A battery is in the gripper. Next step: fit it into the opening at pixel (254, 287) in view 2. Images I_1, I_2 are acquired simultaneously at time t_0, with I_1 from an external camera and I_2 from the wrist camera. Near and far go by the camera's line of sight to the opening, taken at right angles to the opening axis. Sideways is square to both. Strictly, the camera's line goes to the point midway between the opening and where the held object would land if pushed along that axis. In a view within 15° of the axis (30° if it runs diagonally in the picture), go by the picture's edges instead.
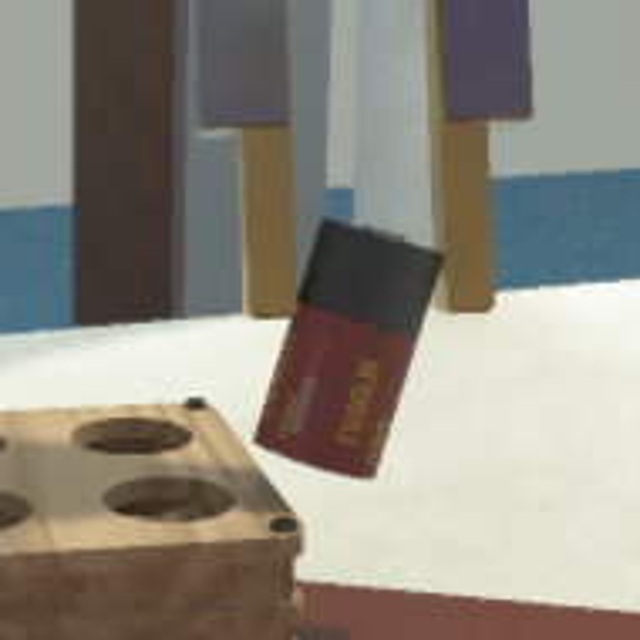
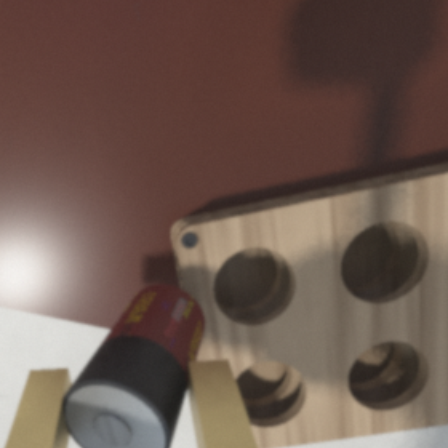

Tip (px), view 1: (313, 460)
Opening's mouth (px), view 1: (169, 499)
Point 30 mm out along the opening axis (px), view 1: (170, 385)
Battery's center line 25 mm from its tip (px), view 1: (341, 368)
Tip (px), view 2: (165, 319)
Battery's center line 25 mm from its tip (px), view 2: (149, 353)
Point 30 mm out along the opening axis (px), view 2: (278, 311)
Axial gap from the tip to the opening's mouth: 6.5 mm
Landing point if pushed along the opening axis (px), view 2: (165, 314)
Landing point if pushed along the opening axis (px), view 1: (312, 484)
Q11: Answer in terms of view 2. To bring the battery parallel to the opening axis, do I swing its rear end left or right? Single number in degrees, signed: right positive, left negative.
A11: 19
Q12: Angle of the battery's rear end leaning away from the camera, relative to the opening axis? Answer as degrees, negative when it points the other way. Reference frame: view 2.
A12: 1
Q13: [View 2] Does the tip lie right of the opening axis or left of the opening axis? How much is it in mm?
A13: 38.4 mm left
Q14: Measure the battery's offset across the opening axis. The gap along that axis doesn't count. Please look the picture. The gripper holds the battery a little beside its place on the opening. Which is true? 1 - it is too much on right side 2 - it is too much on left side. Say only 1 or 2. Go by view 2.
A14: 2
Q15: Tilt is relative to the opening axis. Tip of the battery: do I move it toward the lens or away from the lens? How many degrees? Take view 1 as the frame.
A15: Away from the lens, 11°
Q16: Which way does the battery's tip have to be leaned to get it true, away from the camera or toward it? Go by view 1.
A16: Away
